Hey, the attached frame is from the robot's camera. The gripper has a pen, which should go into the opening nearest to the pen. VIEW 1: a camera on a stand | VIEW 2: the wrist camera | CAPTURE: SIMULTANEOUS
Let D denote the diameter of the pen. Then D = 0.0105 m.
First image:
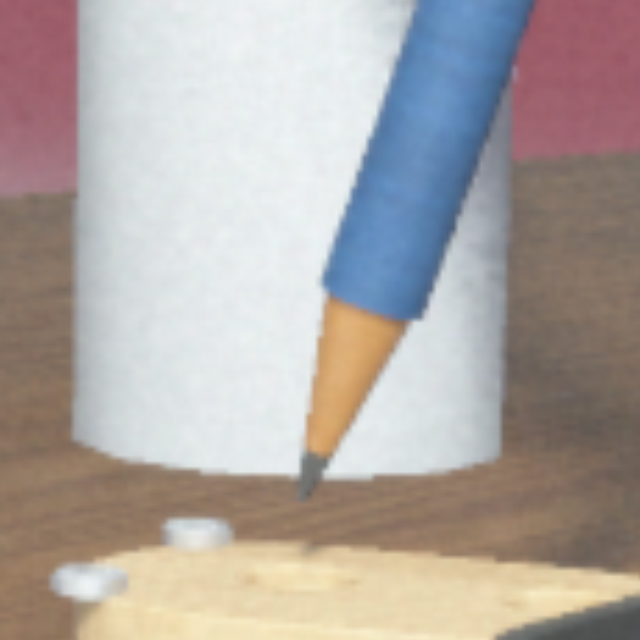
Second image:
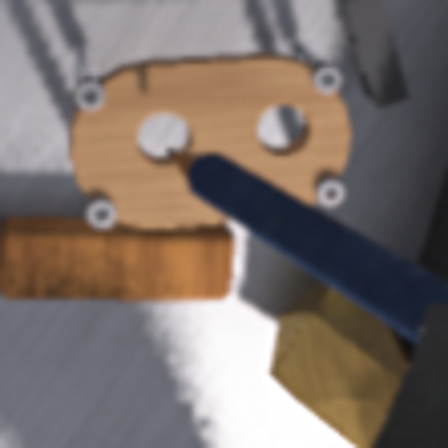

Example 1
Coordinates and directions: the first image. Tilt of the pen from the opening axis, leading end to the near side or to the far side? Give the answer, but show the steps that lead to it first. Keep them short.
If it were straight, the pen would be seen about 80° from end-on
It's seen about 74° from end-on
Its tail end leans 80 - 74 = 6° to the near side, so its leading end points to the far side
=> far side
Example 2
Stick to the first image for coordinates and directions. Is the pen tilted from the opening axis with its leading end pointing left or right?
left
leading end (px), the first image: [301, 499]
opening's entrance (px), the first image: [300, 576]
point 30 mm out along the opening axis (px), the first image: [310, 272]
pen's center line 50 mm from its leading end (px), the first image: [469, 20]
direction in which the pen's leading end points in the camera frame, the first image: [-0.36, 0.91, 0.21]
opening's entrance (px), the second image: [164, 138]
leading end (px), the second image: [168, 150]
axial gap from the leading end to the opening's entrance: 7.8 mm
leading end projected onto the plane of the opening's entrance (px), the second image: [164, 140]
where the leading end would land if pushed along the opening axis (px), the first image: [298, 577]
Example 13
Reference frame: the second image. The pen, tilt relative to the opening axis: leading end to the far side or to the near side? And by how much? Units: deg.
near side, 5 deg
